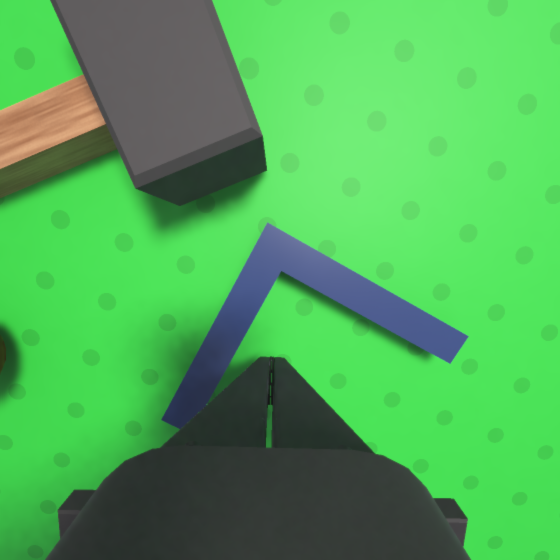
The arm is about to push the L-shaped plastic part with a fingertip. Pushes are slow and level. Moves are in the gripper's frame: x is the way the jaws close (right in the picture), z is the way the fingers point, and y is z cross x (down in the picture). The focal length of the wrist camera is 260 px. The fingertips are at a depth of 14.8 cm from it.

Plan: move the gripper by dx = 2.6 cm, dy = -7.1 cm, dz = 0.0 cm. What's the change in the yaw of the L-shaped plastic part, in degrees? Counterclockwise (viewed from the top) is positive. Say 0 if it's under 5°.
0

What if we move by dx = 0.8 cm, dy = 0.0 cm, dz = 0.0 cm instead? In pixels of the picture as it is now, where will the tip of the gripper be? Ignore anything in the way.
(286, 363)

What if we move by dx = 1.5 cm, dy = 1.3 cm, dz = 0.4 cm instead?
(296, 381)

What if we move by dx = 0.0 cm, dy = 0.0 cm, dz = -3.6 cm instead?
(270, 401)

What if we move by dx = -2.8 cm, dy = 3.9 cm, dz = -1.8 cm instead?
(215, 447)

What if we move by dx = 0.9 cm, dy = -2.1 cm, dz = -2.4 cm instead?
(291, 344)
